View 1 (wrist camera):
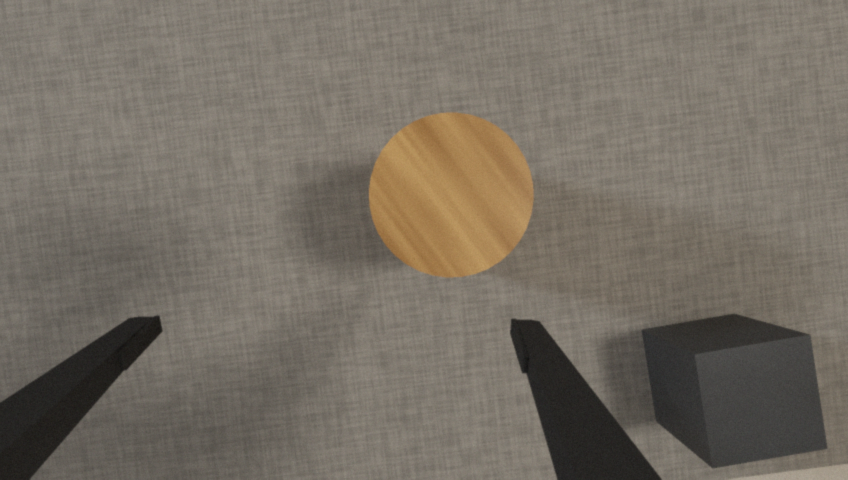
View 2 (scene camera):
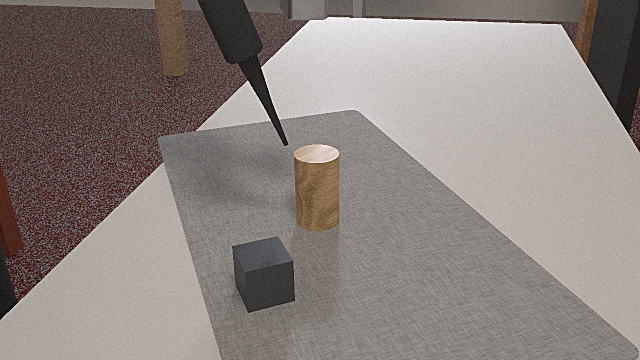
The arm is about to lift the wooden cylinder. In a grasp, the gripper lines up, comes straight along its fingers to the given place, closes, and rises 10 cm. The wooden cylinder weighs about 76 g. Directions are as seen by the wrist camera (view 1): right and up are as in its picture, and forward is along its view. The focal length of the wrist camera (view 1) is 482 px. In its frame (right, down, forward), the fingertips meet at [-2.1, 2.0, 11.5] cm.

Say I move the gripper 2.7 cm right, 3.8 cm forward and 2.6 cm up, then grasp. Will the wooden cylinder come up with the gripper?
Yes
